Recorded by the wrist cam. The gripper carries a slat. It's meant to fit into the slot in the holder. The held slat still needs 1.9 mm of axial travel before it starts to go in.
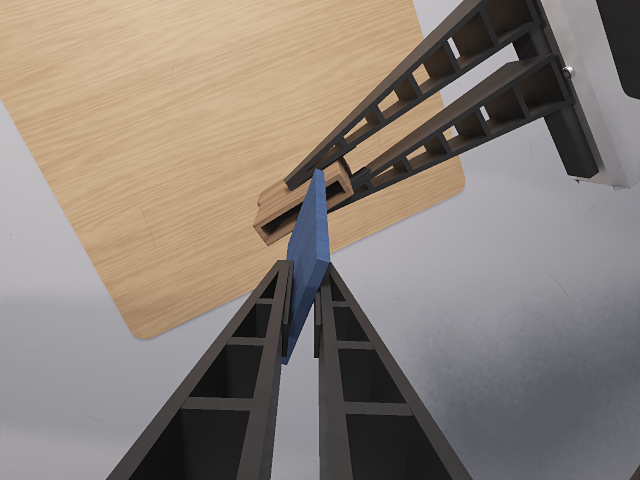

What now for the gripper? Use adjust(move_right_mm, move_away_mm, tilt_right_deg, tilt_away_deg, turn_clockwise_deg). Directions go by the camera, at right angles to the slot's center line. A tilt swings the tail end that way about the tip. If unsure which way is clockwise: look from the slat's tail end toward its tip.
adjust(-0.9, 1.2, 0, -4, 38)
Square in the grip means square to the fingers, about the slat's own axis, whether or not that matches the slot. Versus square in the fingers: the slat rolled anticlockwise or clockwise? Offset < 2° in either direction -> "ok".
clockwise
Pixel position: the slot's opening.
(302, 210)
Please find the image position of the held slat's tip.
(305, 208)
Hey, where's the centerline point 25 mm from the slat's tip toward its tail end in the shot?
(303, 241)
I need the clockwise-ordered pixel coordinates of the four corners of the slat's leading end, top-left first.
(315, 168), (324, 171), (295, 246), (287, 244)
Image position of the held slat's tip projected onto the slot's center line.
(302, 212)
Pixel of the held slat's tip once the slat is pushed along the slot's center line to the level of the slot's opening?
(305, 207)
